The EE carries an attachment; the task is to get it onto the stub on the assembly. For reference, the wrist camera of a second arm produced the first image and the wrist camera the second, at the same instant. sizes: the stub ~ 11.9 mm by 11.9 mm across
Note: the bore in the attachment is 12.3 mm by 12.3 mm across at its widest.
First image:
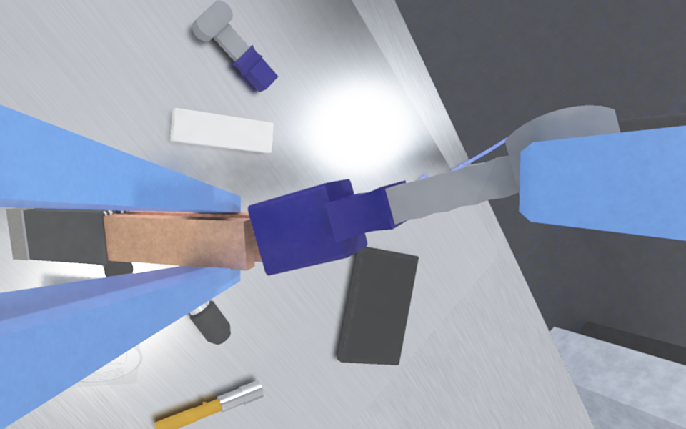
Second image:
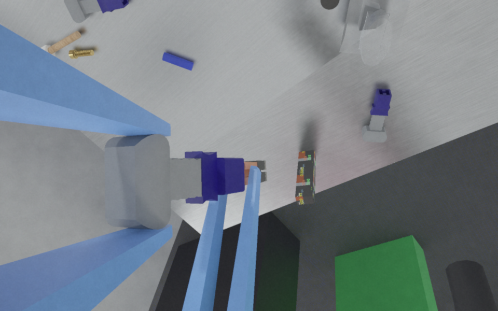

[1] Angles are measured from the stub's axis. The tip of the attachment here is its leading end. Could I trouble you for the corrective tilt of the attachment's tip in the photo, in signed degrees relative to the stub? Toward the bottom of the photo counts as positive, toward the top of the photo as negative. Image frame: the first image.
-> -15°

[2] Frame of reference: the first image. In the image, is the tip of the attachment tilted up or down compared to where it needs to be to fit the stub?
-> down

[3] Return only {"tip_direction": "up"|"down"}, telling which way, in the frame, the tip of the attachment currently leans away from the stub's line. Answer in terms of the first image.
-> {"tip_direction": "down"}

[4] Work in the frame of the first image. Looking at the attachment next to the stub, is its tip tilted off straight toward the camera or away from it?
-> Its tip is tilted off away from the camera.

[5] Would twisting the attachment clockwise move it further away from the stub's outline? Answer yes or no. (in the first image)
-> Yes

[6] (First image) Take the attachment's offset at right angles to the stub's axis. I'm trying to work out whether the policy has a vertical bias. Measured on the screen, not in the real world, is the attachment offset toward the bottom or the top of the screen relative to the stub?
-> Top

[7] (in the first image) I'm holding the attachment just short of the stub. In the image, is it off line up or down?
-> up

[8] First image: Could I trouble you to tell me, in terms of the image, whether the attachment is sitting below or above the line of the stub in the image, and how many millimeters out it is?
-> Above, 1 mm
